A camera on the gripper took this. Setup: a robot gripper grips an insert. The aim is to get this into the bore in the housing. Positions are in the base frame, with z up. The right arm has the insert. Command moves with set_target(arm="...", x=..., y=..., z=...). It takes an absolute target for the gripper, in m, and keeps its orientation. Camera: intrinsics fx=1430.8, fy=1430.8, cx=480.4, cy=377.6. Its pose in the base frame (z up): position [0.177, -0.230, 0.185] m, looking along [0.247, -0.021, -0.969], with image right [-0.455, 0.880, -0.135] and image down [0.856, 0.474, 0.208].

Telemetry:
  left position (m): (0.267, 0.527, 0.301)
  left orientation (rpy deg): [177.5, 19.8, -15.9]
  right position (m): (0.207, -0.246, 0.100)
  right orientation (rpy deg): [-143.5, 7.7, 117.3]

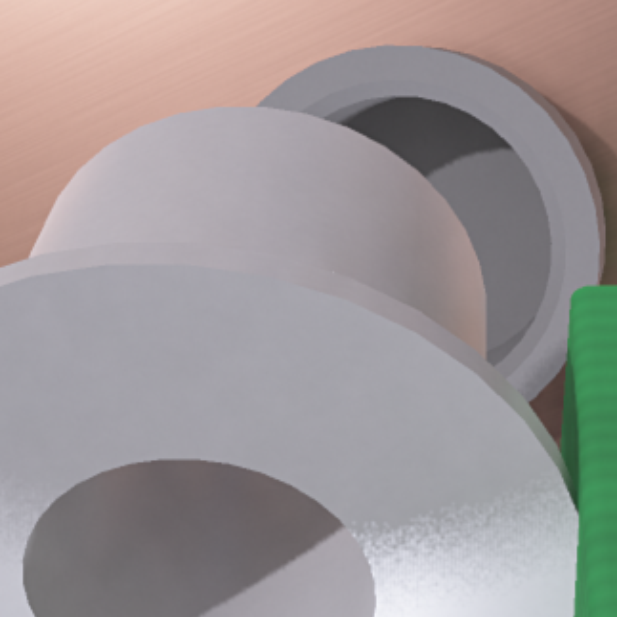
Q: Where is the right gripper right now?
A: (0.207, -0.246, 0.100)
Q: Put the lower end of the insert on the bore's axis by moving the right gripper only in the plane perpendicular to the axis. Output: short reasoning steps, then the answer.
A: Now at (0.207, -0.246, 0.100)
Move by (0.002, 0.001, 0.000)
x: 0.207 + 0.002 = 0.209
y: -0.246 + 0.001 = -0.245
z: 0.100 + 0.000 = 0.100
=> set_target(arm="right", x=0.209, y=-0.245, z=0.100)
